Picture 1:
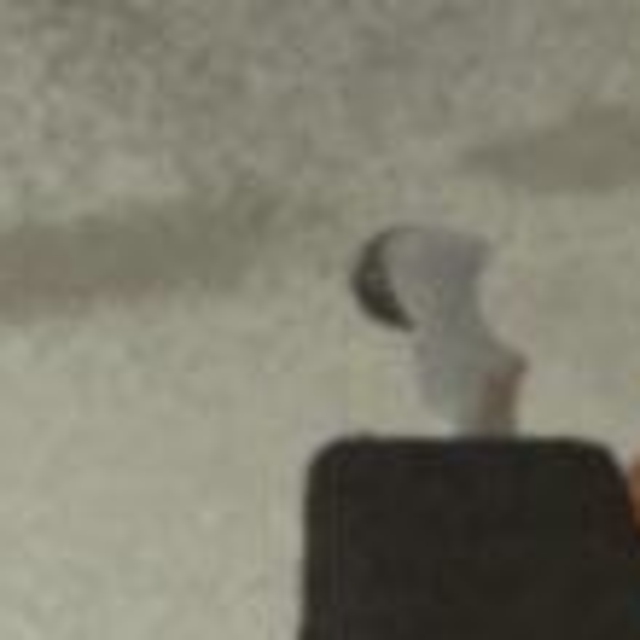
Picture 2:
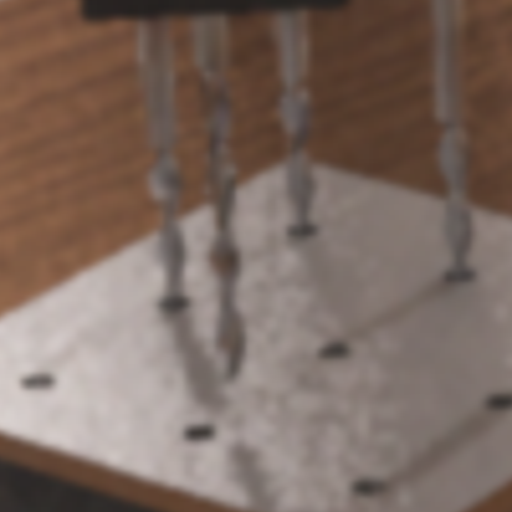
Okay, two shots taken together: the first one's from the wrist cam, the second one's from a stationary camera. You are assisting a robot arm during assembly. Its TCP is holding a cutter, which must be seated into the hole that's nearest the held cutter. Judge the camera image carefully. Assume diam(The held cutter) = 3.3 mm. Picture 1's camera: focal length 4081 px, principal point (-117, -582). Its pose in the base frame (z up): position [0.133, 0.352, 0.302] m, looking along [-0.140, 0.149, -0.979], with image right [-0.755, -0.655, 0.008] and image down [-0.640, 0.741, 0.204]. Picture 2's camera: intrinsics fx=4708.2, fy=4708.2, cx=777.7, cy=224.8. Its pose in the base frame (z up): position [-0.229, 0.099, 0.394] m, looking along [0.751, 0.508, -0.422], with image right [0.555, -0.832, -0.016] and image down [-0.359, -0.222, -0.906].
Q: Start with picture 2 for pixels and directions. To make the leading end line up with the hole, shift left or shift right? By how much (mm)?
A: Left, 3.6 mm

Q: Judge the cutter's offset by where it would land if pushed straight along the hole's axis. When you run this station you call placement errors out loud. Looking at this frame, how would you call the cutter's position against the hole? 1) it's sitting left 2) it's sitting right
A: 2

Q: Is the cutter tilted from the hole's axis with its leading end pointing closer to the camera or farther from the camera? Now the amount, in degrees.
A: Closer, 1°

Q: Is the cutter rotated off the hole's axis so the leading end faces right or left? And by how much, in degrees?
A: 0°
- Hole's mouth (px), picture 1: (407, 278)
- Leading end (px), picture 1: (436, 250)
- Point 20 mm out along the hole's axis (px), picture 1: (504, 574)
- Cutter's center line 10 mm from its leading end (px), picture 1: (478, 390)
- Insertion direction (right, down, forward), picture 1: [-0.01, -0.20, 0.98]
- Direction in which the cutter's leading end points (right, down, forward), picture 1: [0.01, -0.20, 0.98]
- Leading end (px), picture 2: (231, 375)
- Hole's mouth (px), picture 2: (199, 433)
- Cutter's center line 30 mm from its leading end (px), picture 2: (213, 95)
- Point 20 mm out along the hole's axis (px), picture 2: (185, 251)
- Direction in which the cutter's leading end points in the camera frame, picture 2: [0.01, 0.92, 0.40]
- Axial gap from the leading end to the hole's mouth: 6.1 mm
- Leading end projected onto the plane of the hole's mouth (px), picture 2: (235, 430)
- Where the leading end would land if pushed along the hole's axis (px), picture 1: (409, 173)
